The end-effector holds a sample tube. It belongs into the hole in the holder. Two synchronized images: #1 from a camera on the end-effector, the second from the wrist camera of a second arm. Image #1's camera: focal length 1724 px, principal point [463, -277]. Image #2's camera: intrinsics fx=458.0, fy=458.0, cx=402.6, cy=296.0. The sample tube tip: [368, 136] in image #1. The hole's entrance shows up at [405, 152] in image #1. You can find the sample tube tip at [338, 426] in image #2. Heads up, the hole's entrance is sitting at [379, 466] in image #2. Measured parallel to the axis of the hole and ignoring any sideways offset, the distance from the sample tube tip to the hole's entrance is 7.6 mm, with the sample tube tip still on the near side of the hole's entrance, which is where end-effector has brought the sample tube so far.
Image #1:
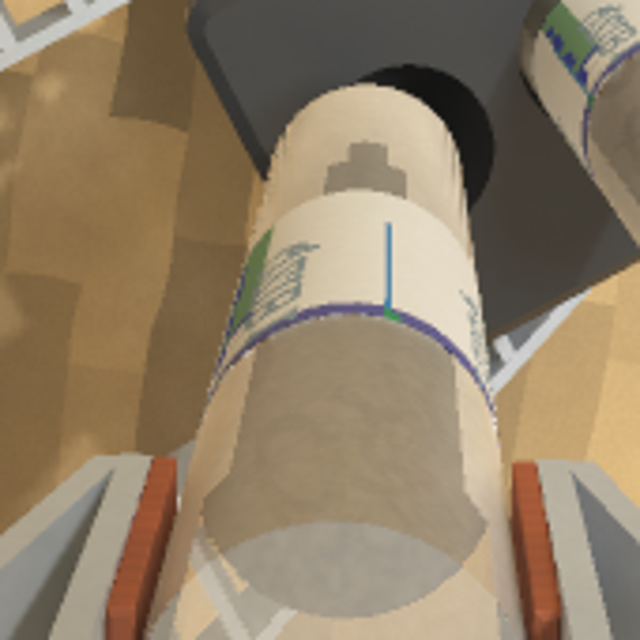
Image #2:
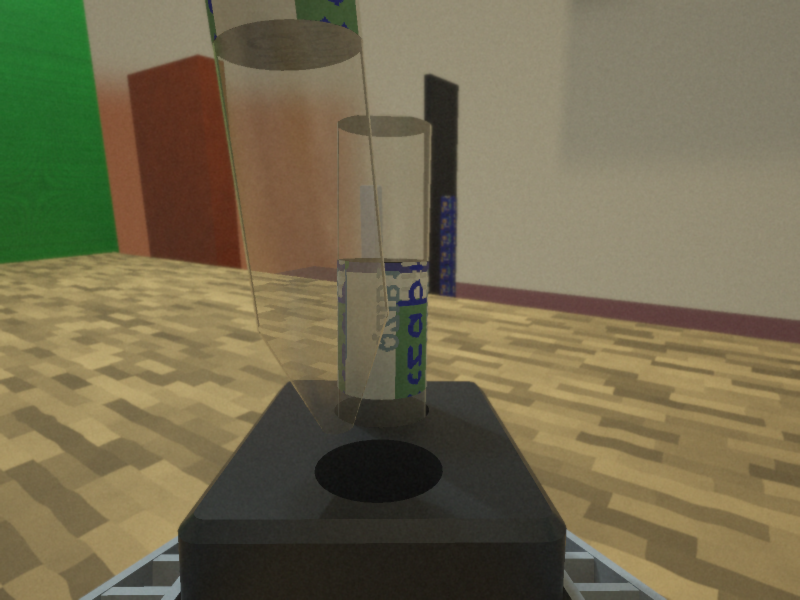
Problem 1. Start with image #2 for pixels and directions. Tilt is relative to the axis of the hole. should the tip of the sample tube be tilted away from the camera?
no
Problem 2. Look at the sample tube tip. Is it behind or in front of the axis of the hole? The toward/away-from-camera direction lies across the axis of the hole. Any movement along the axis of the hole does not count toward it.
in front
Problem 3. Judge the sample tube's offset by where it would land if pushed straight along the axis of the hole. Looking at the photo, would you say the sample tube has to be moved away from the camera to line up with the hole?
Yes
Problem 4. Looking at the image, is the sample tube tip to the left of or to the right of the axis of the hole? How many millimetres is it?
left, 6 mm
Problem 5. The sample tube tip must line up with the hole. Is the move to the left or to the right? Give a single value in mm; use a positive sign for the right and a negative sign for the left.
+6
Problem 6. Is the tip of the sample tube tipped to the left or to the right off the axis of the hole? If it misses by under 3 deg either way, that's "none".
right
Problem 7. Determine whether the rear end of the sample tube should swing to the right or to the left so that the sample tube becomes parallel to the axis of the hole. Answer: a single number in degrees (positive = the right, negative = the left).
+6
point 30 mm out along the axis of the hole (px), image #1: [443, 255]
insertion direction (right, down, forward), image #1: [-0.15, -0.08, 0.99]
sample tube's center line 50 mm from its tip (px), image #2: [292, 69]
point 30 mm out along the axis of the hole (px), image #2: [380, 277]
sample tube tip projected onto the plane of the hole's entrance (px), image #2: [338, 474]
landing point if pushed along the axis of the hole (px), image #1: [362, 115]
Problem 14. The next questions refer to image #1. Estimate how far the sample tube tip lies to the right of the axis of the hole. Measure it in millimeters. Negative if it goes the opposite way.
-3
